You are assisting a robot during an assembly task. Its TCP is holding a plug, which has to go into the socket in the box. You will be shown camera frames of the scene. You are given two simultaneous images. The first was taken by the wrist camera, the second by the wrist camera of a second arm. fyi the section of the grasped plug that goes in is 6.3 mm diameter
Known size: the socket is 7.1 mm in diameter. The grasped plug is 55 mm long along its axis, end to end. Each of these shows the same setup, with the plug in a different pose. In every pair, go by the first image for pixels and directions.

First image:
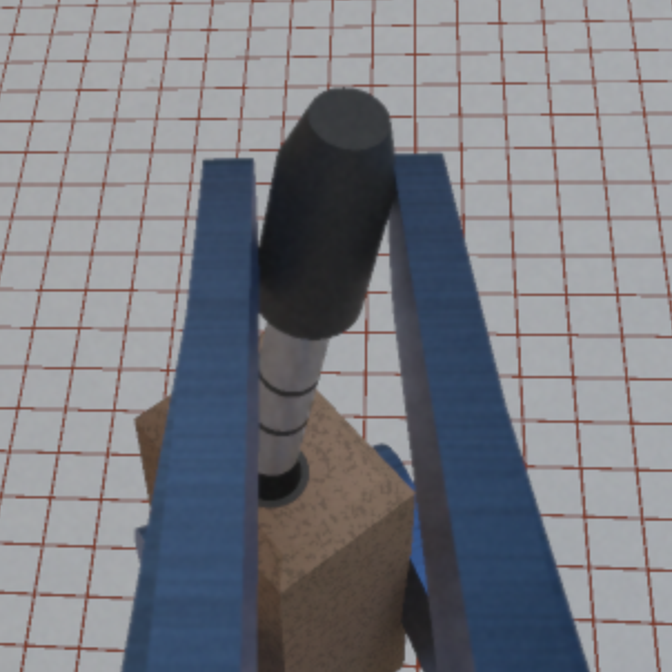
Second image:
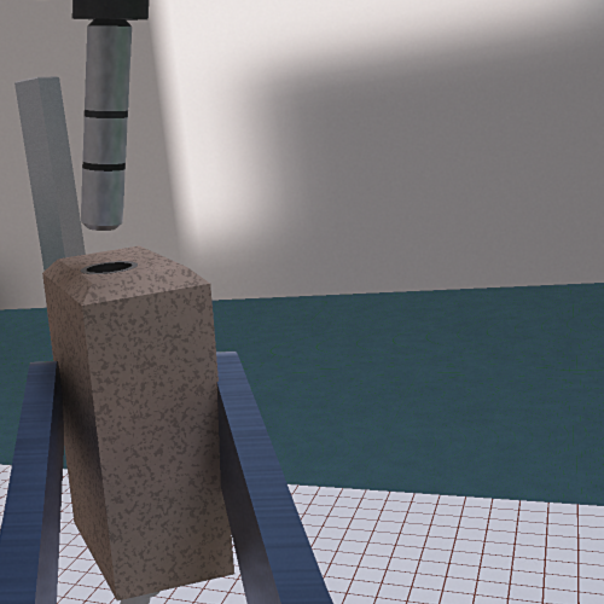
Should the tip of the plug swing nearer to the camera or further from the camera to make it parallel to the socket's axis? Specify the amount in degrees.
0°

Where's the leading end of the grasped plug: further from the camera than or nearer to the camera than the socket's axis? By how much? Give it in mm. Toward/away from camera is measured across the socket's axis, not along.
nearer, 1.3 mm

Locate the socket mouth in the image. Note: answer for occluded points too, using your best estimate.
(269, 471)

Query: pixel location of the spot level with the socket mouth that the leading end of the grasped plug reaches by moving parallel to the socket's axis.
(270, 482)

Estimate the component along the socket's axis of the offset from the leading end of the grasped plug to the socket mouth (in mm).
6.5 mm

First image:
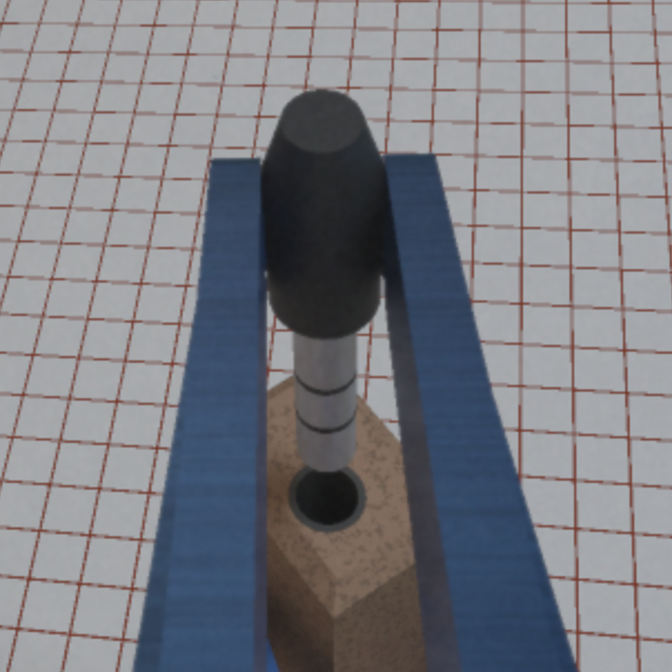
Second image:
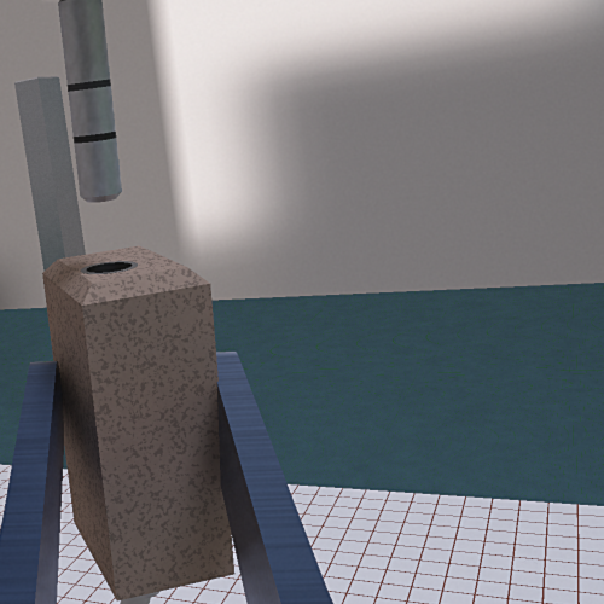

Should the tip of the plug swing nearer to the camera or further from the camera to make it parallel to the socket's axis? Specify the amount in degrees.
0°

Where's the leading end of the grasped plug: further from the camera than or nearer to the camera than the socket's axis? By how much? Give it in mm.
0.0 mm

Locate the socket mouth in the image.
(327, 496)

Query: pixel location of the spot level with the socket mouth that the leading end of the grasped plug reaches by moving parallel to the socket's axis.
(327, 496)

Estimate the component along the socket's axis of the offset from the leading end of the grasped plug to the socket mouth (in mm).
10.5 mm

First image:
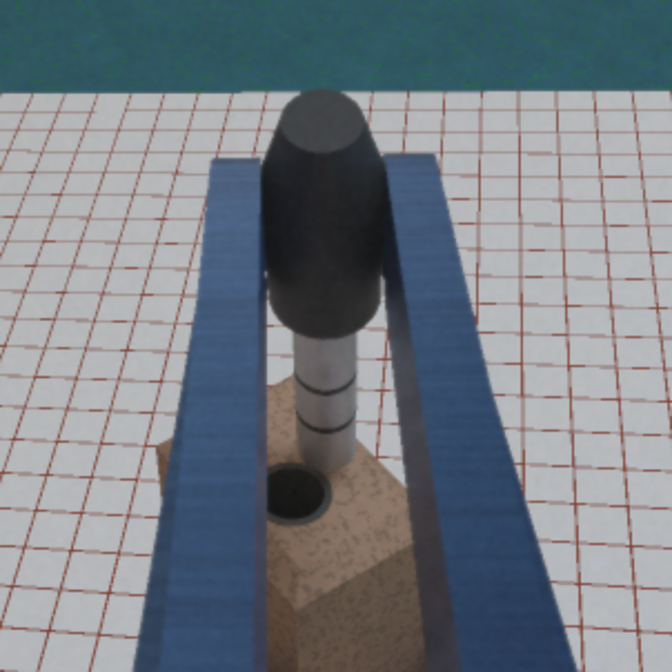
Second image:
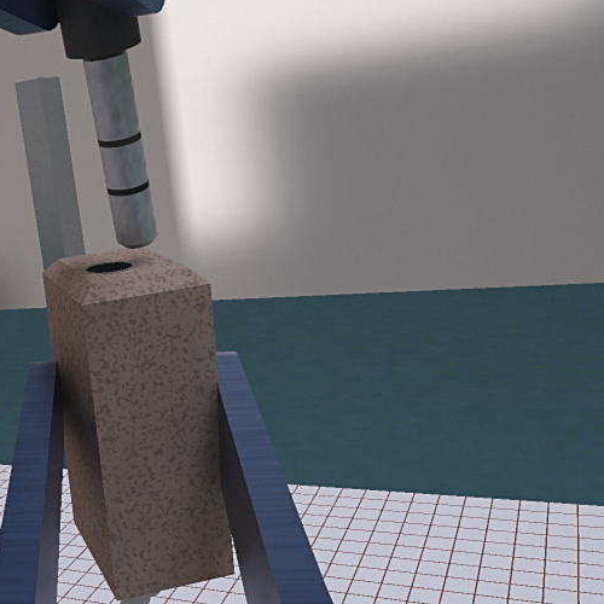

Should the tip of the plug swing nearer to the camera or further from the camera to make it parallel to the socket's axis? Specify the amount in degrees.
nearer, 13°

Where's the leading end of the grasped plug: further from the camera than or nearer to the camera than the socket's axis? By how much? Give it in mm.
further, 3.5 mm

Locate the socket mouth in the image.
(291, 493)

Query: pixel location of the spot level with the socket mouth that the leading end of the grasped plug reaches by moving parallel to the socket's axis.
(326, 469)

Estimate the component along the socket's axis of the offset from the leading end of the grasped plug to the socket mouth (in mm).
3.0 mm
